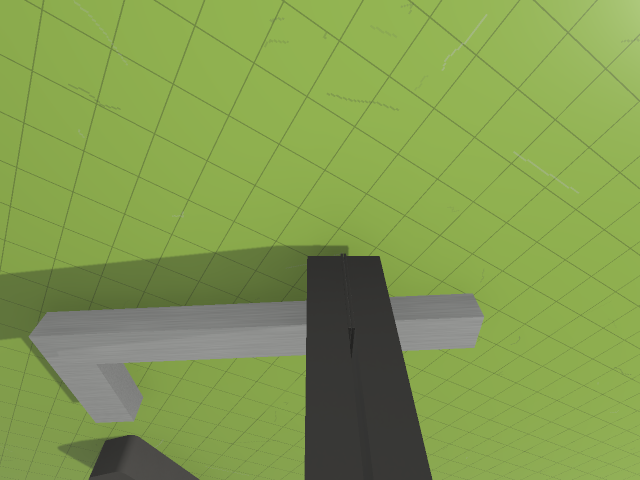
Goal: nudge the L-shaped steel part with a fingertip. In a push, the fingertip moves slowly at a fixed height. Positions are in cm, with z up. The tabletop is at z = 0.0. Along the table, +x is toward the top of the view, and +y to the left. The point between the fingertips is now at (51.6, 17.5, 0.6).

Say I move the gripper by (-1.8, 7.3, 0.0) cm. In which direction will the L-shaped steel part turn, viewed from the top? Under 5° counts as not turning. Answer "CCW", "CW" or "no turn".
no turn

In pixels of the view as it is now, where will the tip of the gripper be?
(130, 322)

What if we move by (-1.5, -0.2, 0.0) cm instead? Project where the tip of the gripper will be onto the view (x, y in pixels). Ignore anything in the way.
(345, 313)
